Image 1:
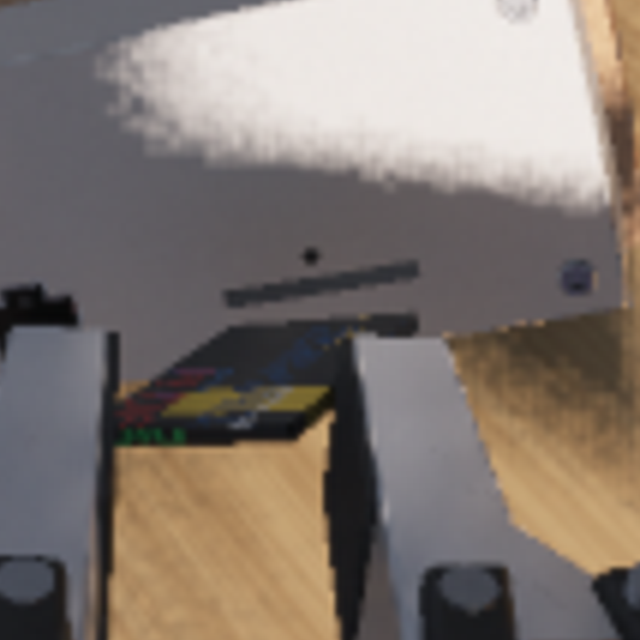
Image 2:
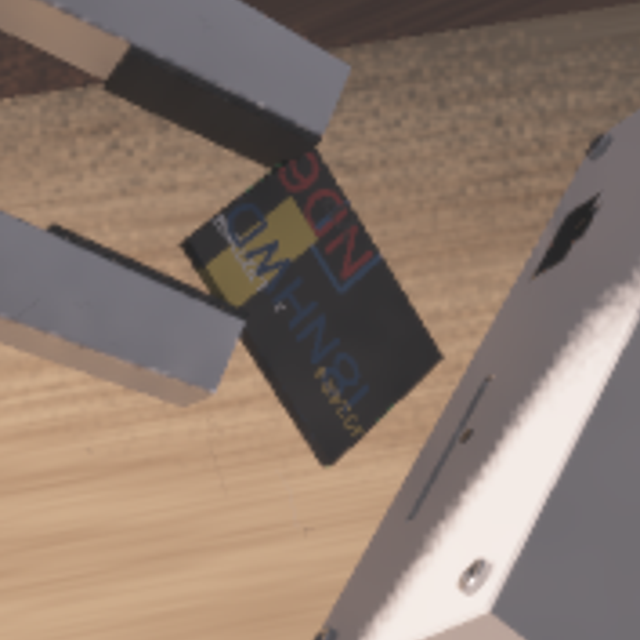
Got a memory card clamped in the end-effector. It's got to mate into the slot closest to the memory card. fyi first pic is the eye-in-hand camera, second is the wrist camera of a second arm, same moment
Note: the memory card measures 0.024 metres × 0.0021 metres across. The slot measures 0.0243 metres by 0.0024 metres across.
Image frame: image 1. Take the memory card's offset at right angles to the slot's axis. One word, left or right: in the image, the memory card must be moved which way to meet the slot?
left
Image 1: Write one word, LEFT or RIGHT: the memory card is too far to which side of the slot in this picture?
RIGHT
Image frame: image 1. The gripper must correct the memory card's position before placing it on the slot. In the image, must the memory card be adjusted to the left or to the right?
To the left
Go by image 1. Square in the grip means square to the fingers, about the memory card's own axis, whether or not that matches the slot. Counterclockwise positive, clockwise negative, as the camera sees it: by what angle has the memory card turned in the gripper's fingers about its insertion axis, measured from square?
17.5°
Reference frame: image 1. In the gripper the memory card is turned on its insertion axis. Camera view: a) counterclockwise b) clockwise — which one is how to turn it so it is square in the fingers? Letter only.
b
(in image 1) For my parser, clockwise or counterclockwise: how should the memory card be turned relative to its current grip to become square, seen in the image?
clockwise
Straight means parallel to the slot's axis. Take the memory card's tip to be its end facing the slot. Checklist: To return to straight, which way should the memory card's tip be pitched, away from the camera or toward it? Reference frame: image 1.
The tip should be pitched 2.7° toward the camera.
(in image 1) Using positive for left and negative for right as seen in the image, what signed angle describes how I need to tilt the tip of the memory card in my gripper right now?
17.8°
